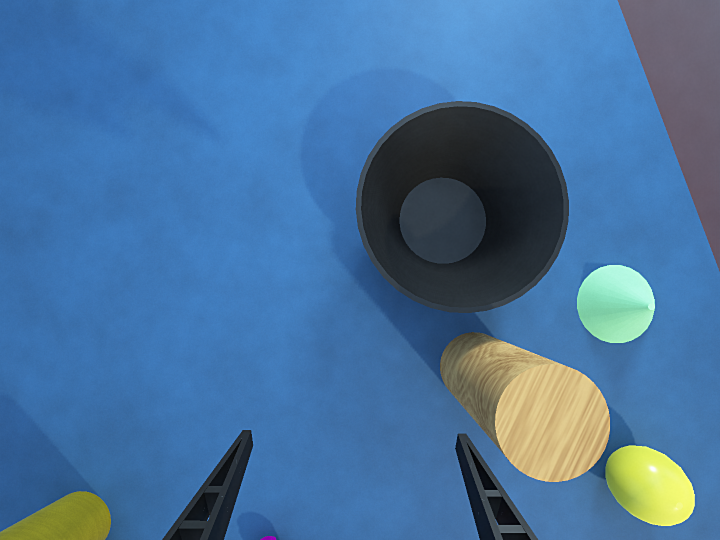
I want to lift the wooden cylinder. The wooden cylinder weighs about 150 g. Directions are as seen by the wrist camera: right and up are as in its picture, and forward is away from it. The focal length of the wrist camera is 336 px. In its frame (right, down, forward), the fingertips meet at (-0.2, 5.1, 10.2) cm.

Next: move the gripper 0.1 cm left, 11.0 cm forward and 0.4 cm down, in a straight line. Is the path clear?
Yes

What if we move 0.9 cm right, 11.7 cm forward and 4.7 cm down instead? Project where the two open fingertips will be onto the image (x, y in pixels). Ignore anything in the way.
(324, 419) and (419, 420)

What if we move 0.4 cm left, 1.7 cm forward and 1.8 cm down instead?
(257, 463) and (431, 466)
